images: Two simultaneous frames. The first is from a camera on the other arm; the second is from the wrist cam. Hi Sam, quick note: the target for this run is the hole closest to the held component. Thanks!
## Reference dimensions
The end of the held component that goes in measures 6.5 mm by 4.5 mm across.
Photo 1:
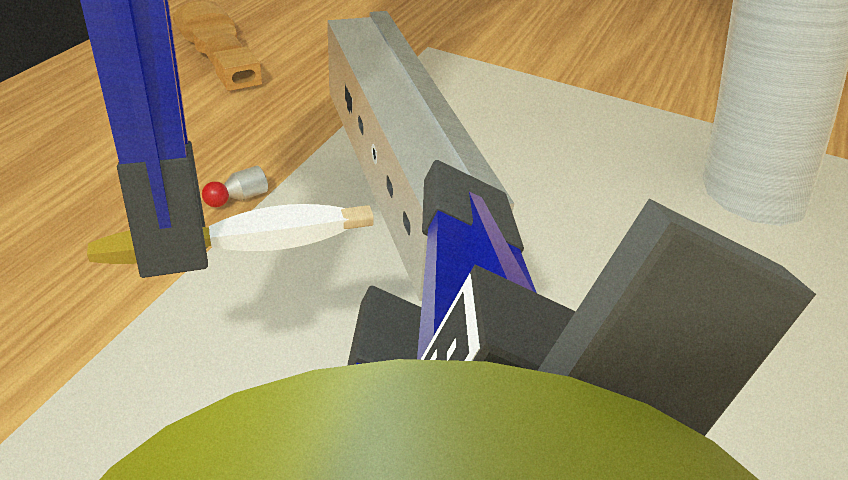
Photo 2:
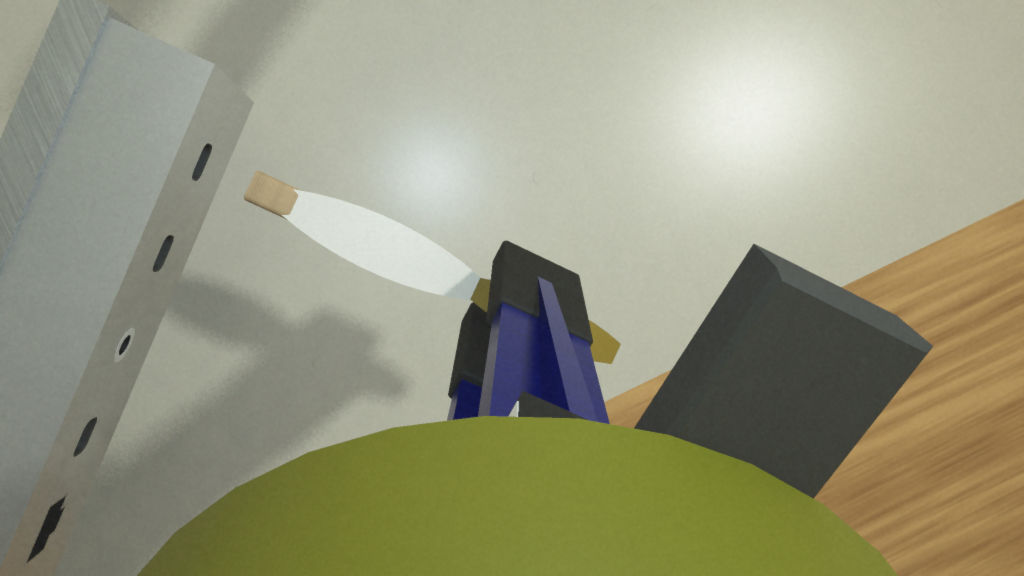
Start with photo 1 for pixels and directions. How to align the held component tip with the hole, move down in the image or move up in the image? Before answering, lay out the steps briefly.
Tip at [371, 215], hole at [406, 223]
Gap along the axis ≈ 11.8 mm
Pushed straight in, it lands at [407, 209]
Its miss has a component of 13.2 px up in the image
Scale that way ≈ 3.09 px/mm
Offset = 13.2 / 3.09 = 4.3 mm
So: down
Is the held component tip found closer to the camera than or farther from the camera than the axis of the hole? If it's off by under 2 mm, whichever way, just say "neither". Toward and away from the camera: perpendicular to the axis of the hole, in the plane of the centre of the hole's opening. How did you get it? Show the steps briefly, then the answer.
Photo 1: tip at [371, 215], hole at [406, 223]
Photo 2: tip at [251, 185], hole at [202, 162]
Let g be the gap along the axis, d the offset away from photo 1's camera, and s the offset downward in photo 1
s ≈ -4.3 mm
In photo 1 it looks 10.6 mm out along the axis: 0.97 g + 0.25 d = 10.6
In photo 2 it looks 0.4 mm across the axis (down is positive): 0.75 d - 0.66 s = 0.4
Solving: g = 11.8 mm, d = -3.3 mm
So: closer
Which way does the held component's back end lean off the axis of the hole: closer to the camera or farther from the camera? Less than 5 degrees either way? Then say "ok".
ok
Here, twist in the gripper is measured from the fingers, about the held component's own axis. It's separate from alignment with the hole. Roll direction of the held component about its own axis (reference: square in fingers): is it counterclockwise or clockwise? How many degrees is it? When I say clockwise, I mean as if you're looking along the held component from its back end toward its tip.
clockwise, 20 degrees
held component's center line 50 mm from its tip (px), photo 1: [207, 236]
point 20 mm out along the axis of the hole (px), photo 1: [346, 232]
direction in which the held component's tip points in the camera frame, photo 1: [0.96, -0.14, 0.25]
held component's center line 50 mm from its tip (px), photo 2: [477, 289]
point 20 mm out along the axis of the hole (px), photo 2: [295, 201]
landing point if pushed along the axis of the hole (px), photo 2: [193, 161]
